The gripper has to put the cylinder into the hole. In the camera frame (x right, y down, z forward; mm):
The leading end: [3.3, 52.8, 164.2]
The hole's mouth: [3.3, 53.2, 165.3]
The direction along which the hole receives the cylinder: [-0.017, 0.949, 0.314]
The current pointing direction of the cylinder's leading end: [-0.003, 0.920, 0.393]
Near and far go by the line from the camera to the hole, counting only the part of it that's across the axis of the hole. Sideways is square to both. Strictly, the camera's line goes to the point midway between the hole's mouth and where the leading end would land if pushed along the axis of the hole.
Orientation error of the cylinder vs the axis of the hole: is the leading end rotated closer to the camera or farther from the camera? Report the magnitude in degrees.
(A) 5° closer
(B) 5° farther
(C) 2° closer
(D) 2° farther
B

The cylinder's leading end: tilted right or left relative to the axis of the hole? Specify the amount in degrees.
right, 1°

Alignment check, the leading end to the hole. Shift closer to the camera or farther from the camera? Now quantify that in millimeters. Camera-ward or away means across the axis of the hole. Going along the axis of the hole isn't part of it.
farther, 0.9 mm

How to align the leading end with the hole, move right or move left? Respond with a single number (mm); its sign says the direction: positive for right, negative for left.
-0.1
